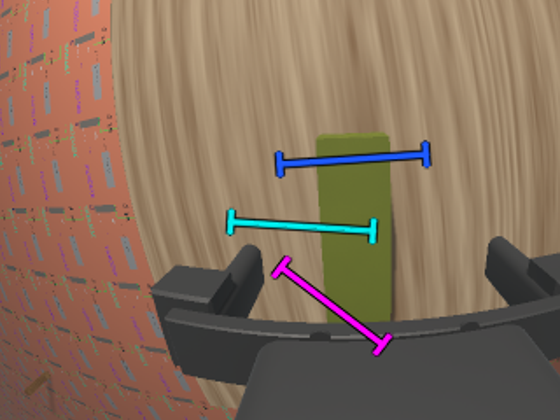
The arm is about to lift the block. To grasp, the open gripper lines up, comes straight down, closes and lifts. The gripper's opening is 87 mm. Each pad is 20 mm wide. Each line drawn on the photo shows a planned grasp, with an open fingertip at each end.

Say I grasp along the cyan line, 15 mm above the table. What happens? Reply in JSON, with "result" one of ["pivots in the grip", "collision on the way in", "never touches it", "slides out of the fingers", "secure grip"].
{"result": "collision on the way in"}
